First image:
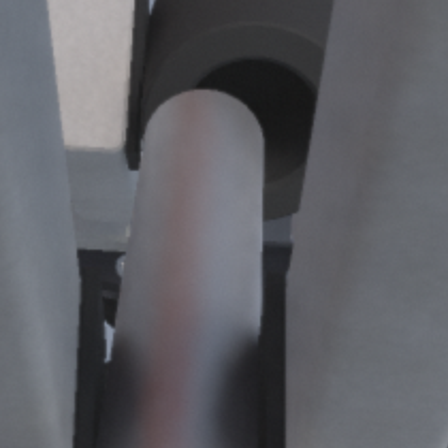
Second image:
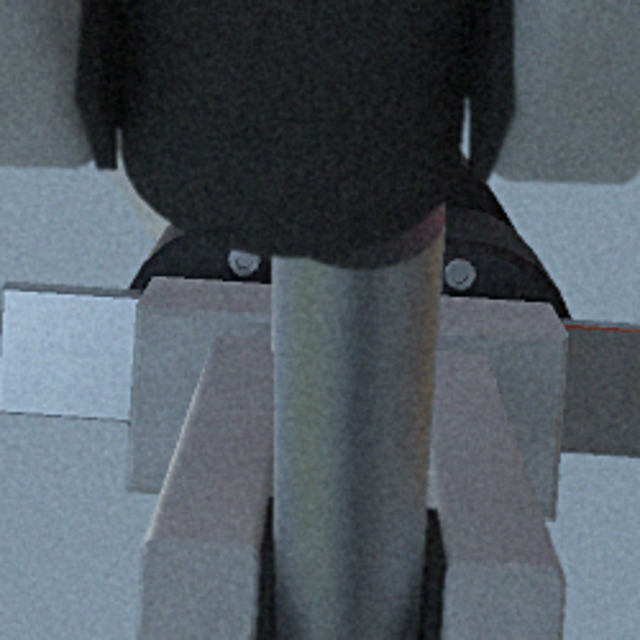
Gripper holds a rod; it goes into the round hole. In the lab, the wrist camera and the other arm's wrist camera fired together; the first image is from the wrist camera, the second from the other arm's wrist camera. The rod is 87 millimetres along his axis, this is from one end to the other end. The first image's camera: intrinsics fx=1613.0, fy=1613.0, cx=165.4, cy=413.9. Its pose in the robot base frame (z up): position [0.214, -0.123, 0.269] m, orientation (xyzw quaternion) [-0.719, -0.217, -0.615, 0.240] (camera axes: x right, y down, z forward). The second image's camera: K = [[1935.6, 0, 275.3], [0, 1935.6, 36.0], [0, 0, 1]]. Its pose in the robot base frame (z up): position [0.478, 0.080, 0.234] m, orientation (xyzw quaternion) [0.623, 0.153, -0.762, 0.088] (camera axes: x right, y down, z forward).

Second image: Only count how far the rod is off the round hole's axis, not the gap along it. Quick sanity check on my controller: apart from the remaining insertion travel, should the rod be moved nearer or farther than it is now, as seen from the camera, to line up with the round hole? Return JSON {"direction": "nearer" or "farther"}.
{"direction": "nearer"}

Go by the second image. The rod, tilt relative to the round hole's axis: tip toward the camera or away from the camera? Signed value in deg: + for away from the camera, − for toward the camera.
-1

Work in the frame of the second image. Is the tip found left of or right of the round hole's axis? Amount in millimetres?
5.6 mm right

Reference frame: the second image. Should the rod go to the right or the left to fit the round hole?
It should go to the left.

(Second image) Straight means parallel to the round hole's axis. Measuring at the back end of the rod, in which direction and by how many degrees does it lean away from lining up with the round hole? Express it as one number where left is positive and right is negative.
-2°

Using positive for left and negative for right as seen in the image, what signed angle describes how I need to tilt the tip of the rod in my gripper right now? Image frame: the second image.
-2°
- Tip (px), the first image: [203, 145]
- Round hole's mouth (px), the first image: [251, 127]
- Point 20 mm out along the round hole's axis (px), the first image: [255, 210]
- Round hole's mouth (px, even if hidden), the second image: [290, 147]
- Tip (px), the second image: [358, 209]
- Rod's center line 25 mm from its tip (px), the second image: [352, 424]
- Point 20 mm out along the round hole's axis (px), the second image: [281, 334]
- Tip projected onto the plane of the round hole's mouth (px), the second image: [363, 145]
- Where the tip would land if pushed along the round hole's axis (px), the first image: [203, 120]

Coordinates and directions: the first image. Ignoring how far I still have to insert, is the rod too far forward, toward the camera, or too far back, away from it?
It's too far forward.

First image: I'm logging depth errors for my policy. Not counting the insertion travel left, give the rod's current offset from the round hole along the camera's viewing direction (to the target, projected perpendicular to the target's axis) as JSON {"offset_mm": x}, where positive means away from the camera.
{"offset_mm": -1.1}

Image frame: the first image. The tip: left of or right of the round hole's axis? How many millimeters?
5.6 mm left

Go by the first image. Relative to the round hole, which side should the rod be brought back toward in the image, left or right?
Right
